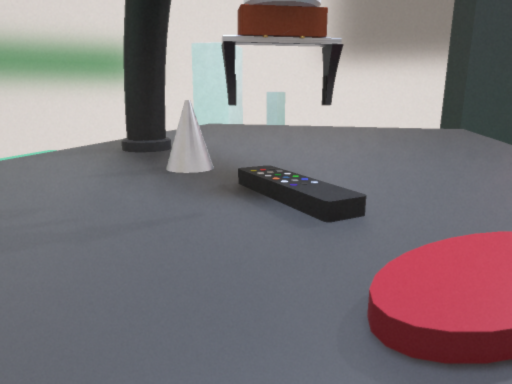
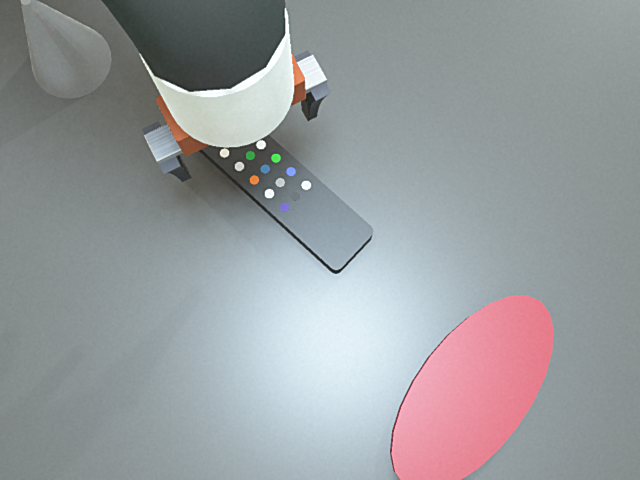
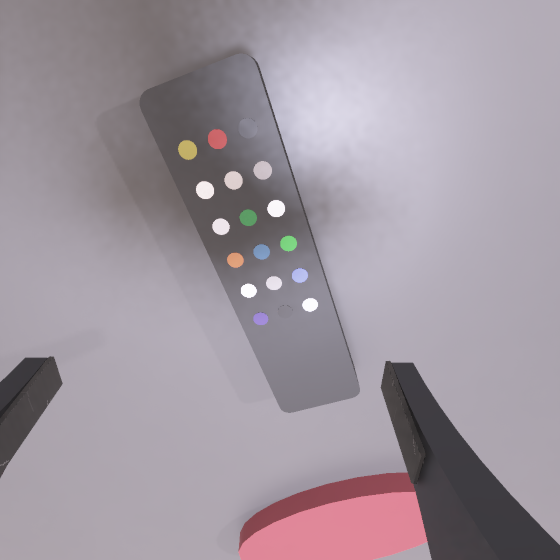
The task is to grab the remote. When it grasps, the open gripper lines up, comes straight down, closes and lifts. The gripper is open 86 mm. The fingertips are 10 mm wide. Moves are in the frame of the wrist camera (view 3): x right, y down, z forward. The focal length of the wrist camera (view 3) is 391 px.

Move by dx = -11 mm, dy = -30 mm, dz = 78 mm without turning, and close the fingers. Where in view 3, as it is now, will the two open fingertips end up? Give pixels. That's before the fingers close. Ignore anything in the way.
[130, 266] and [315, 269]

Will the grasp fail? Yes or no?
Yes
